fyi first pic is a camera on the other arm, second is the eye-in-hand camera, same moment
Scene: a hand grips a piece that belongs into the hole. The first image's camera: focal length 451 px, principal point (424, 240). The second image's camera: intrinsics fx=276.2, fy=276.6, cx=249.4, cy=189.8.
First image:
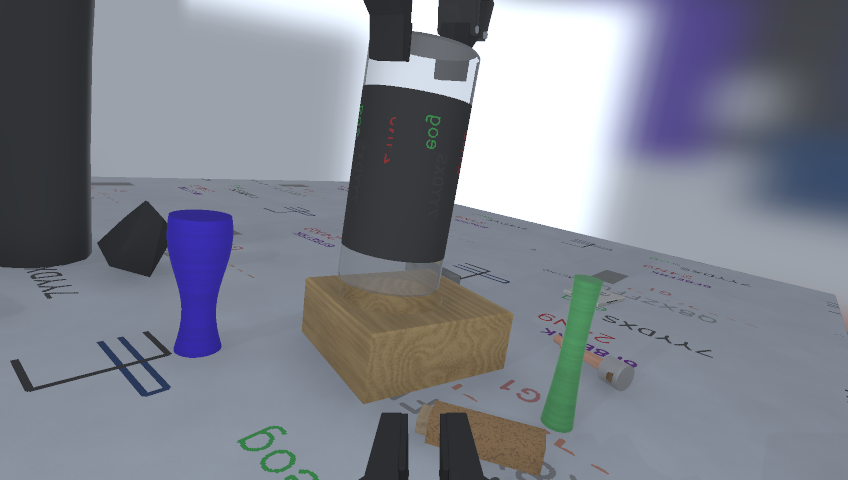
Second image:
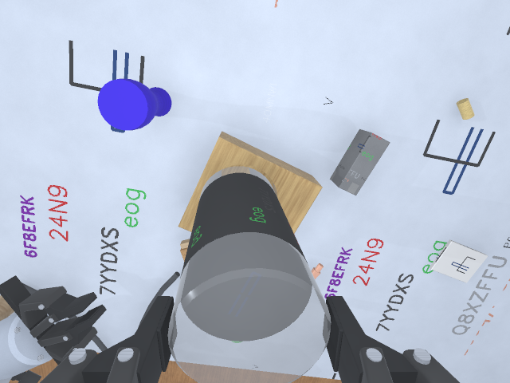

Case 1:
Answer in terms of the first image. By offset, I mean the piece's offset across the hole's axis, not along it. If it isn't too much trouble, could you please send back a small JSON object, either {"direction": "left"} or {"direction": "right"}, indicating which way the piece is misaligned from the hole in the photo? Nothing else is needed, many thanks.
{"direction": "left"}
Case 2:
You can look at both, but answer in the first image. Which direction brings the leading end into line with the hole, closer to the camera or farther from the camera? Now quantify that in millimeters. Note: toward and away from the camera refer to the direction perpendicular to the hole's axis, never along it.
1.3 mm farther
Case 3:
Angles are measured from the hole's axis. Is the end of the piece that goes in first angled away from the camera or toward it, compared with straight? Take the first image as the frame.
toward
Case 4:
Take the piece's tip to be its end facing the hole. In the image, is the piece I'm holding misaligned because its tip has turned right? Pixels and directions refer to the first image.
No
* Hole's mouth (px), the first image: (391, 293)
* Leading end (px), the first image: (388, 280)
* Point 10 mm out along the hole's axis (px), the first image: (393, 278)
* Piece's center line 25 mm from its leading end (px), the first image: (394, 241)
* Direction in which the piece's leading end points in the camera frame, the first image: [-0.17, 0.97, 0.19]
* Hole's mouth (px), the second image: (241, 200)
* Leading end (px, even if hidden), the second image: (237, 201)
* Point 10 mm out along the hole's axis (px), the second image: (241, 204)
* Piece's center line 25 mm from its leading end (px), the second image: (239, 213)
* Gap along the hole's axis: 9.0 mm
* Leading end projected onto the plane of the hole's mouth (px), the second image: (238, 197)
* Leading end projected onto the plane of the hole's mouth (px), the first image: (386, 293)
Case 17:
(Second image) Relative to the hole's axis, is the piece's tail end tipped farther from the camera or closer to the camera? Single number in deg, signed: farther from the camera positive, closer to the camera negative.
1
